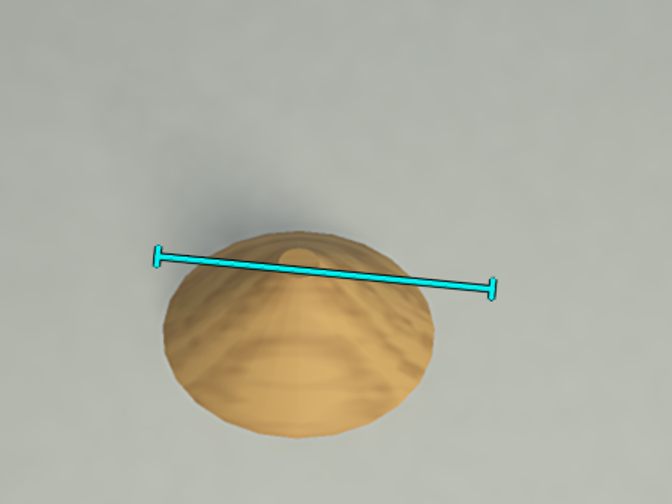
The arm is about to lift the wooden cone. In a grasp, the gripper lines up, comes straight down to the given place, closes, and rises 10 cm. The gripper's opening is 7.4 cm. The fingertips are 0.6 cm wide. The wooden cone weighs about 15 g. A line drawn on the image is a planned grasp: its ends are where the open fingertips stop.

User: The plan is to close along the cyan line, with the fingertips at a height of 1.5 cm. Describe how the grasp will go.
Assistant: It slips out of the fingers as they lift.
